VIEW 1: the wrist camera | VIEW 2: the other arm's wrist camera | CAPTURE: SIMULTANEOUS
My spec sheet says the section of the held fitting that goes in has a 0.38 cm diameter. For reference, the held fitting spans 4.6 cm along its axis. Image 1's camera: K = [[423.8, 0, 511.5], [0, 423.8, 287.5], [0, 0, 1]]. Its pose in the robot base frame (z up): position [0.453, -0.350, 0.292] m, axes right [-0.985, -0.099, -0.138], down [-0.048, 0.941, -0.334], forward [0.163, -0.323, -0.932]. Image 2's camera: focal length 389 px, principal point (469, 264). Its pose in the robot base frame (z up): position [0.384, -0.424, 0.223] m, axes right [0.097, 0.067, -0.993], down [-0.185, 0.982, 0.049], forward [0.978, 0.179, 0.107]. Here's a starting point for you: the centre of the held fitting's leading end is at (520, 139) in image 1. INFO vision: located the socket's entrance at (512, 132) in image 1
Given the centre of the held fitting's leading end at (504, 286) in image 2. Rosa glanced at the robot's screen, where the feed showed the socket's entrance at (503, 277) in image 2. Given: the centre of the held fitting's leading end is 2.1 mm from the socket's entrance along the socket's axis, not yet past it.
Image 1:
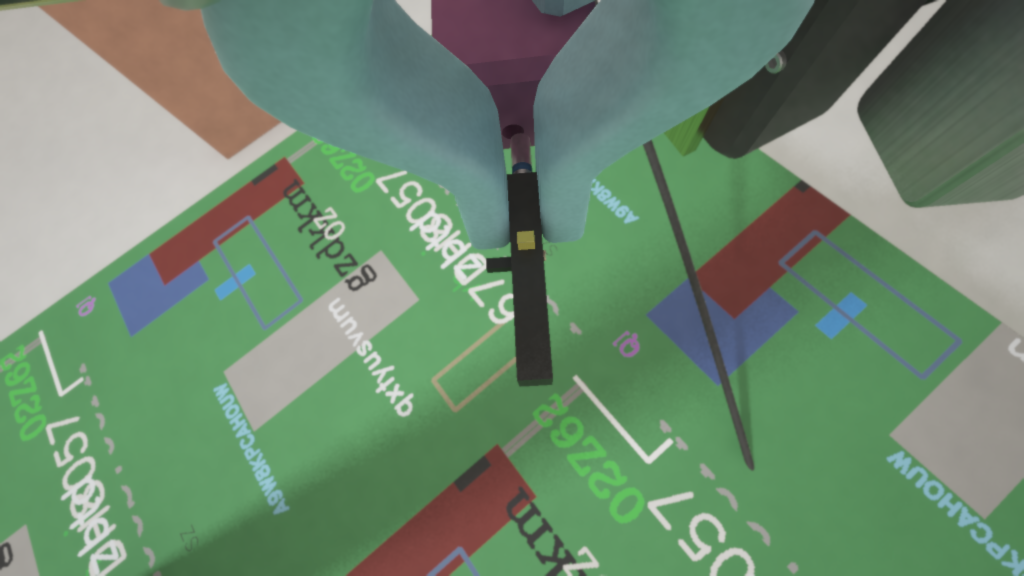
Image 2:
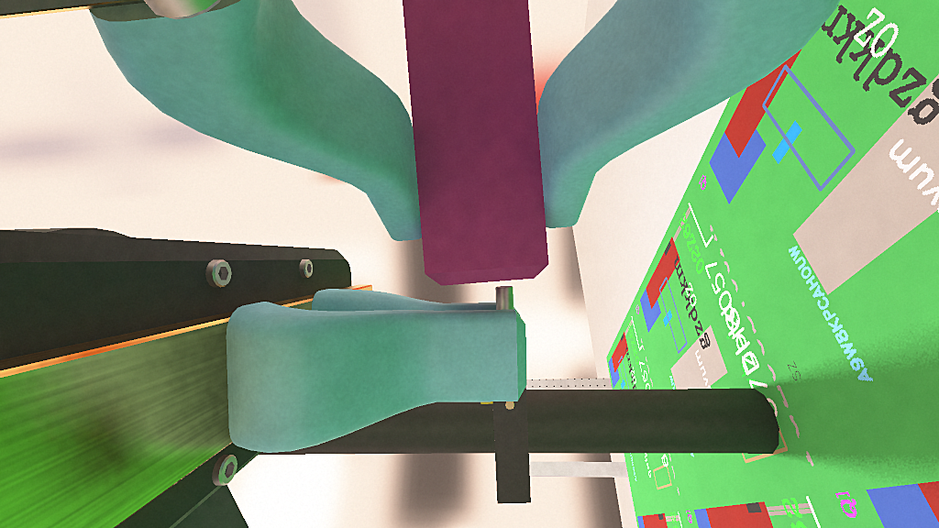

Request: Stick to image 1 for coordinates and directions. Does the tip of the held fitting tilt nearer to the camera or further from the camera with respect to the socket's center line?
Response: Further

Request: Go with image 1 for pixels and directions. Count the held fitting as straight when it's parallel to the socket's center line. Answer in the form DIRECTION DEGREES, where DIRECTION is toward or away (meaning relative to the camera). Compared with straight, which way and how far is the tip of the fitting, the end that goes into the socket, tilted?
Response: away 2

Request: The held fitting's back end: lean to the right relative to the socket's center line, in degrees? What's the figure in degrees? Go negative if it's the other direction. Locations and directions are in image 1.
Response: -1

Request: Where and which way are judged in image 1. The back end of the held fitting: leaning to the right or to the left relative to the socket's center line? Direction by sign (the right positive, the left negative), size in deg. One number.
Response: -1

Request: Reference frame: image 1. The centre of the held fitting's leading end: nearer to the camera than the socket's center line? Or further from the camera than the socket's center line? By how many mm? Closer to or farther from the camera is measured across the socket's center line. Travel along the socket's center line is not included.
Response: Nearer, 0.1 mm

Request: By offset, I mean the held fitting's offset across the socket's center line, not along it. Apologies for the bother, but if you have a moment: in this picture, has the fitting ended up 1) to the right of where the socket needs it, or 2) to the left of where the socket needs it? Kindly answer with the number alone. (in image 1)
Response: 1

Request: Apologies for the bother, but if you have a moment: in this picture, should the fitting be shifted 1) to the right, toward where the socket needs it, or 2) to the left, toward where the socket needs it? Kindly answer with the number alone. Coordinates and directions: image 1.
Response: 2
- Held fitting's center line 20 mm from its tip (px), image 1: (525, 231)
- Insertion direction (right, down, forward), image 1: [-0.07, -0.95, 0.32]
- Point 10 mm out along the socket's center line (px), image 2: (507, 322)
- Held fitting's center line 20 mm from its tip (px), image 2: (508, 377)
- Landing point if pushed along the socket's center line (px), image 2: (503, 277)
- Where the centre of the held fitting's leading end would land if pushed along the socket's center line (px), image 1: (519, 130)
